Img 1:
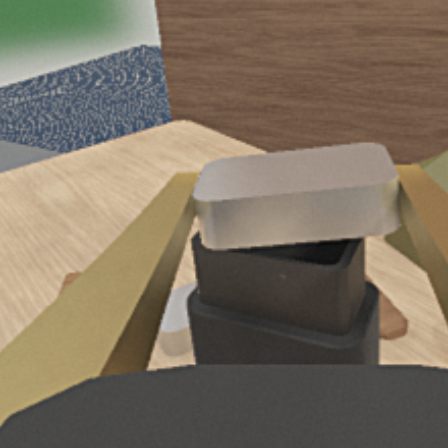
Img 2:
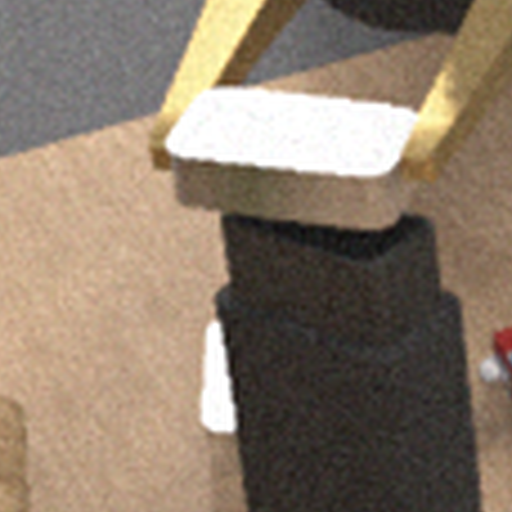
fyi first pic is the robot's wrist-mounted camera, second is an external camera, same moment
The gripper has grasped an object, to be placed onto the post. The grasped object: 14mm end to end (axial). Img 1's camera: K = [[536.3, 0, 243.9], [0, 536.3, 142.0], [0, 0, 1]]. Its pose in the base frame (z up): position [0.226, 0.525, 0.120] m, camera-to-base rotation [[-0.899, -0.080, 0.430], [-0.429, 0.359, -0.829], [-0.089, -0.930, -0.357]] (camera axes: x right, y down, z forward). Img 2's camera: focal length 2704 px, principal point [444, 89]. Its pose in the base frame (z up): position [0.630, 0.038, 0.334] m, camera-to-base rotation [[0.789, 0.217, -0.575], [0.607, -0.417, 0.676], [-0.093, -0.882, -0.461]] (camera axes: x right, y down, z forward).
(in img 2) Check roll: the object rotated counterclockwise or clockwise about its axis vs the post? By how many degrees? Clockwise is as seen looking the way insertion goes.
21 deg counterclockwise
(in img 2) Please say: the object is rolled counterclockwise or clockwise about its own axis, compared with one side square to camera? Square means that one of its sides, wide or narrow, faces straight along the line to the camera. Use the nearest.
clockwise
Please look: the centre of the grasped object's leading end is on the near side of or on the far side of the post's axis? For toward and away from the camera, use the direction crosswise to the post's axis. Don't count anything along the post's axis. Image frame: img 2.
far side
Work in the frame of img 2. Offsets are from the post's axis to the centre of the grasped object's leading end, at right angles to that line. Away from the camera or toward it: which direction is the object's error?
Away from the camera.
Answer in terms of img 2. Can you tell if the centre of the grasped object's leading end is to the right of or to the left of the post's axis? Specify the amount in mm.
4.9 mm left
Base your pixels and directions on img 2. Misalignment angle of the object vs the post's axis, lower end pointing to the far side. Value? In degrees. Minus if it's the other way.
3
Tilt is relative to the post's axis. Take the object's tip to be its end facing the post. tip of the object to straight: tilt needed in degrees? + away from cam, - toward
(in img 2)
-3°
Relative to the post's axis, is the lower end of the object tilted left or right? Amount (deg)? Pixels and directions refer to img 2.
3 deg left
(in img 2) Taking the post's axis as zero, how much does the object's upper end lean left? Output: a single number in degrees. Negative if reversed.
-3
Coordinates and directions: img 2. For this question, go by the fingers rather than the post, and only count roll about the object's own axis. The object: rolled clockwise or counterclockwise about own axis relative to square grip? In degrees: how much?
0 deg
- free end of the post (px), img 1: [276, 234]
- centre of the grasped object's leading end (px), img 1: [298, 216]
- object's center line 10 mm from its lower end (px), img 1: [294, 182]
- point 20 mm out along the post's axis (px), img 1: [271, 169]
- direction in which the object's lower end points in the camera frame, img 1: [0.14, 0.93, 0.33]
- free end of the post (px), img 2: [325, 220]
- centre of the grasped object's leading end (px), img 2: [298, 185]
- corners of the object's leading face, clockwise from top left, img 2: [211, 140], [428, 164], [390, 233], [166, 206]
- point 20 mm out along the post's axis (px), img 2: [315, 139]
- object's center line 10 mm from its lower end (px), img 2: [295, 145]
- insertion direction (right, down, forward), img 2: [0.09, 0.88, 0.46]
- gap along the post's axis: 6.8 mm
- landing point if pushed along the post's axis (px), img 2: [302, 212]
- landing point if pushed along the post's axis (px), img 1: [299, 238]
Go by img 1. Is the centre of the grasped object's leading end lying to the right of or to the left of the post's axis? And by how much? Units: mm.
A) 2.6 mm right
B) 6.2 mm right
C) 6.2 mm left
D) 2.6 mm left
B
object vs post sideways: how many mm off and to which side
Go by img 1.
6.2 mm, right
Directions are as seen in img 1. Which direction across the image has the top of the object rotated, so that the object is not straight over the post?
Left
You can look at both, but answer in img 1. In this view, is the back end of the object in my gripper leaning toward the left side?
Yes
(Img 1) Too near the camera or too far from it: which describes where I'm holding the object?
Too near the camera.
